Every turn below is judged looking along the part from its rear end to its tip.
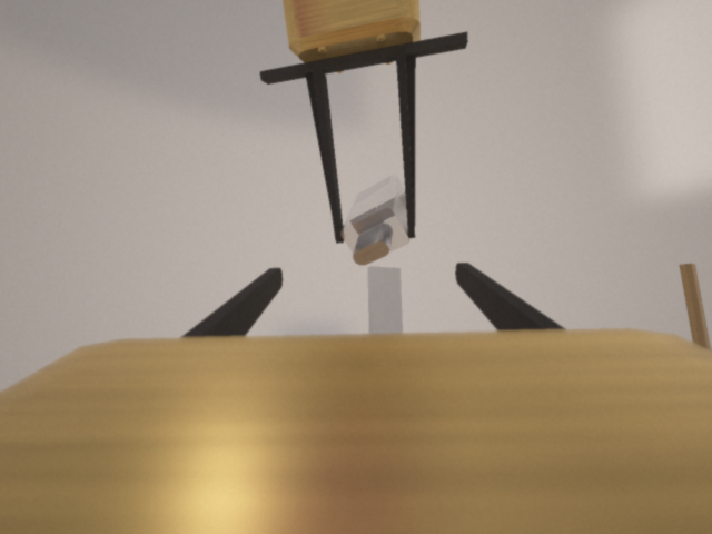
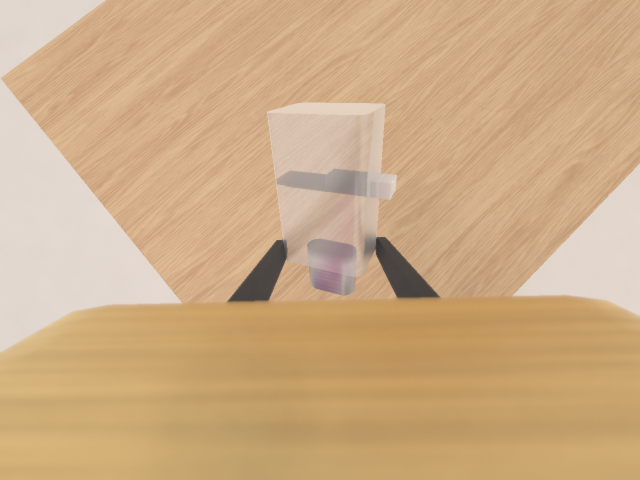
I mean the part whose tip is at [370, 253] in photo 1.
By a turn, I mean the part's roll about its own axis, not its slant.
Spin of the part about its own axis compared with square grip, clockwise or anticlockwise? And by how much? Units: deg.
clockwise, 23°
